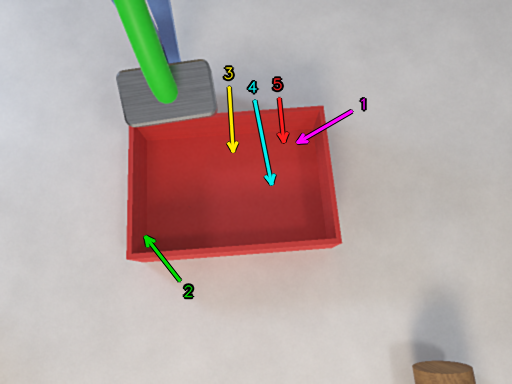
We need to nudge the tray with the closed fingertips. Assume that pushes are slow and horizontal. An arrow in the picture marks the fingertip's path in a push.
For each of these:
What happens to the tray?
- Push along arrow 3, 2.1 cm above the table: It slides along with almost no turn.
